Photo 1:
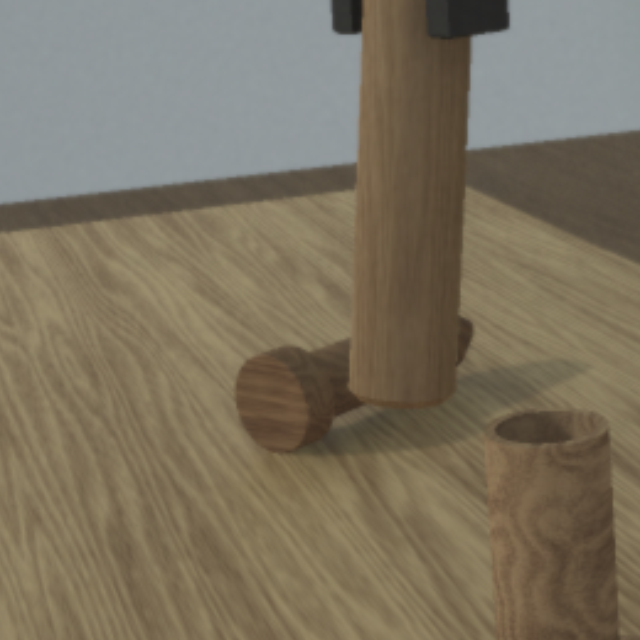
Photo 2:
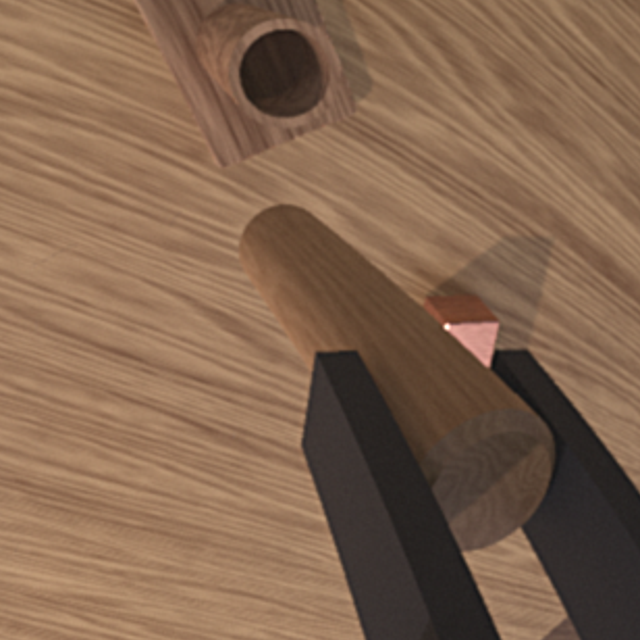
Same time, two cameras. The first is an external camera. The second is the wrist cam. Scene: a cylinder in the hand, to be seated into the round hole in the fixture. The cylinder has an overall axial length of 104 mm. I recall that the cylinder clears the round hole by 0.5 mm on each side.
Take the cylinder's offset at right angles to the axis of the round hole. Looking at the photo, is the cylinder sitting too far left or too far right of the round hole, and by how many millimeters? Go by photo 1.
Too far left, 32 mm
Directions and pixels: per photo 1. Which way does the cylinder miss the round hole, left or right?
left
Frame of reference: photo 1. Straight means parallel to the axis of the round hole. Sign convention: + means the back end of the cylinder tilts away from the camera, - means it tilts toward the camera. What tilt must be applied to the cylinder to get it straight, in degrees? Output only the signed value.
-3
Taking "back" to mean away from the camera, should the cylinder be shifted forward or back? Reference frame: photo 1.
back
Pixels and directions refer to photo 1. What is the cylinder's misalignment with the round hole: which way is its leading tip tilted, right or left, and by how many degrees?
Left, 6 degrees
